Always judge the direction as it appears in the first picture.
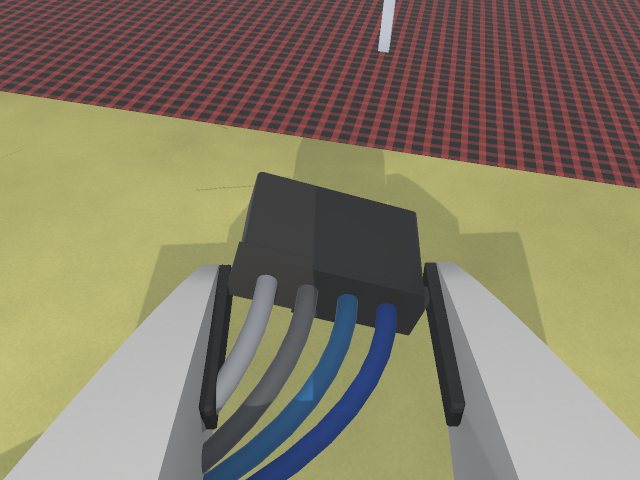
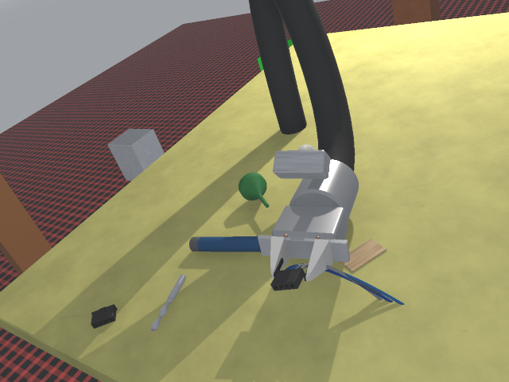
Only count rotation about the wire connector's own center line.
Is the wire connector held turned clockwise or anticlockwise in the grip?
Clockwise
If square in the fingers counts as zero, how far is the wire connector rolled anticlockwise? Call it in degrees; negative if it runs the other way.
-16.6
